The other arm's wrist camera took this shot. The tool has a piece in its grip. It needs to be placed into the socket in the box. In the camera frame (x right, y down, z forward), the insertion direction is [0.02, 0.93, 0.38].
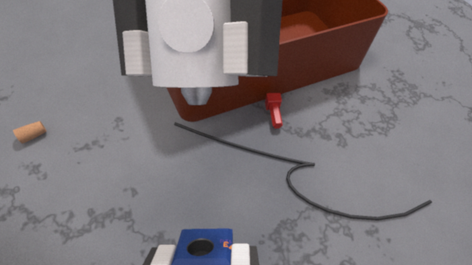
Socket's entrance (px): (200, 246)
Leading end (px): (197, 103)
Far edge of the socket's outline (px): (199, 239)
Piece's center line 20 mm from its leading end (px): (194, 47)
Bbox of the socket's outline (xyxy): [187, 238, 213, 255]
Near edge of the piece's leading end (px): (197, 104)
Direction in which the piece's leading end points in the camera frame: [0.00, 0.96, 0.29]
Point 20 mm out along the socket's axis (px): (197, 208)
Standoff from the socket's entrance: 64.8 mm
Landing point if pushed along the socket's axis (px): (207, 243)

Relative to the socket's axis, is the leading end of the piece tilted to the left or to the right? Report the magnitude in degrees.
1° left

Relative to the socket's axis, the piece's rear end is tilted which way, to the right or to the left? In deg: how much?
1° right

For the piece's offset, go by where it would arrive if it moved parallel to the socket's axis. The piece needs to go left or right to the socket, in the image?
Left

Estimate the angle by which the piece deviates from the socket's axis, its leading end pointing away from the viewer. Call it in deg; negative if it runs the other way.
-5

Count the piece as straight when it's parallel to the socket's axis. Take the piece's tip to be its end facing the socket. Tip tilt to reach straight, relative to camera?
5° away from the camera.

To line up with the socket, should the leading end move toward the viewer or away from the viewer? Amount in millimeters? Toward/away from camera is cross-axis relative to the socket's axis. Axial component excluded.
1.6 mm toward

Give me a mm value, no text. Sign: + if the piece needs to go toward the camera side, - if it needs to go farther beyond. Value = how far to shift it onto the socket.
1.6
